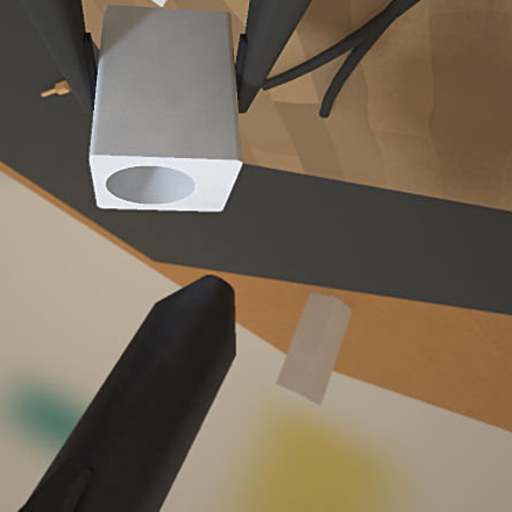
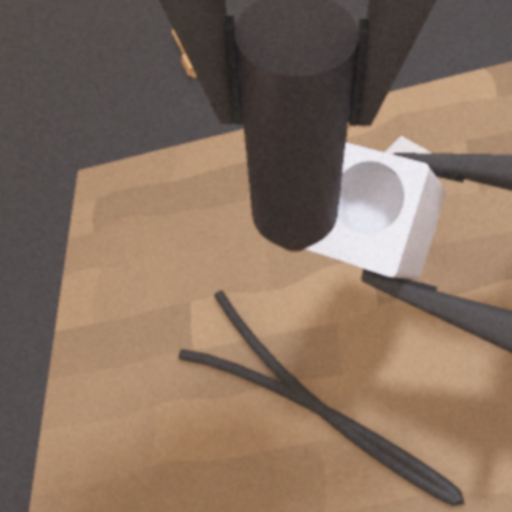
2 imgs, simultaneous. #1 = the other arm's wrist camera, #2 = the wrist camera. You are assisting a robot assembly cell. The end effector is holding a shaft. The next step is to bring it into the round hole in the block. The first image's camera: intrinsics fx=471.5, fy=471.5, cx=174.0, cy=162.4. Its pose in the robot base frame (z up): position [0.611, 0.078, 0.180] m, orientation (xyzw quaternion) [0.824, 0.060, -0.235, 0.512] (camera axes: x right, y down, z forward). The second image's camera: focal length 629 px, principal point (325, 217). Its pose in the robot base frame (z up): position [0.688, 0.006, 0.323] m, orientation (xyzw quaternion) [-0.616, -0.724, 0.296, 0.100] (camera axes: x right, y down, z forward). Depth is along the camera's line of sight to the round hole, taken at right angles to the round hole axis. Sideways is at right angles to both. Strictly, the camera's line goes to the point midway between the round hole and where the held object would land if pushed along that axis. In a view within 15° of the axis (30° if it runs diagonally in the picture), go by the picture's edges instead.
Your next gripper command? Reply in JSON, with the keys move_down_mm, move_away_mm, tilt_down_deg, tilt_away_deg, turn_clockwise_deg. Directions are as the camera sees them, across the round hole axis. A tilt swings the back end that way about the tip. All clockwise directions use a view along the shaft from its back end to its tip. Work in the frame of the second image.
{"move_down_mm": -23.1, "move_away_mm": -10.6, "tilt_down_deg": 32, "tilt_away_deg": 8, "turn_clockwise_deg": 0}
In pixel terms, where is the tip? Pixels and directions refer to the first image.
(219, 286)
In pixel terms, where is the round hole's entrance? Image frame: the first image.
(150, 186)
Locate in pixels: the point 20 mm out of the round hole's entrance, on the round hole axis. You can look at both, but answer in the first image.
(148, 249)
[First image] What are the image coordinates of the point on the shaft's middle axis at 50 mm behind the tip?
(127, 446)
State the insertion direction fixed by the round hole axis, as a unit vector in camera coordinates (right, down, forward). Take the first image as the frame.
[0.00, -0.88, 0.47]
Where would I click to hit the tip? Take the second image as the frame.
(294, 238)
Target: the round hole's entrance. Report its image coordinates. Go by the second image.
(367, 197)
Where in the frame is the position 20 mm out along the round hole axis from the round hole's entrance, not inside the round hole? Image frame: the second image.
(354, 188)
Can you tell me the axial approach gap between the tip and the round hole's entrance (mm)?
27.1 mm
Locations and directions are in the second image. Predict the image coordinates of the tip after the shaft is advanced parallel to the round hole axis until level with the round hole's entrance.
(319, 244)
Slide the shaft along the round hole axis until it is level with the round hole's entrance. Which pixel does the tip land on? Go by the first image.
(215, 204)
